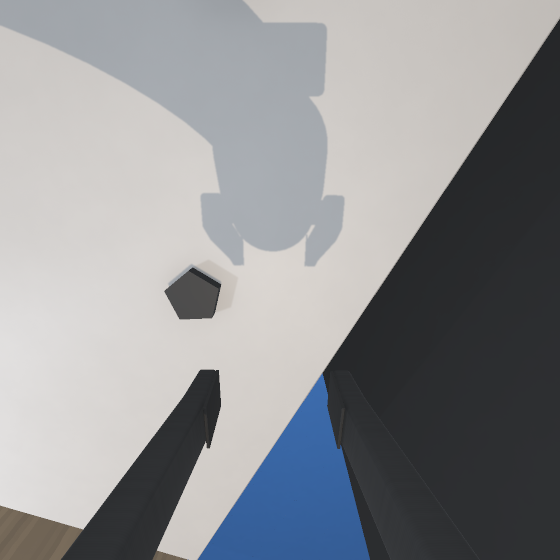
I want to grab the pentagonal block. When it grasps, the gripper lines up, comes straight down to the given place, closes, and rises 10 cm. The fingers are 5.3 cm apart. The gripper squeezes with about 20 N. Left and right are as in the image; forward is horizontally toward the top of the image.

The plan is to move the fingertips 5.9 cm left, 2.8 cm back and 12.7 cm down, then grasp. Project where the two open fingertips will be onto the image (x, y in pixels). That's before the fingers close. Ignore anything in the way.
(189, 320) and (243, 320)

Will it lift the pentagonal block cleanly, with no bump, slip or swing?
No

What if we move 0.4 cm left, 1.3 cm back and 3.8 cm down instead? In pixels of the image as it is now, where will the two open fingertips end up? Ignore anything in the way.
(227, 363) and (309, 363)

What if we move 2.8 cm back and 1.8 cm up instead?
(216, 467) and (332, 467)

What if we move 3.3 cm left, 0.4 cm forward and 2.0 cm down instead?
(168, 356) and (263, 357)

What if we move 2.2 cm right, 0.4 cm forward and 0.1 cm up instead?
(265, 382) and (374, 383)
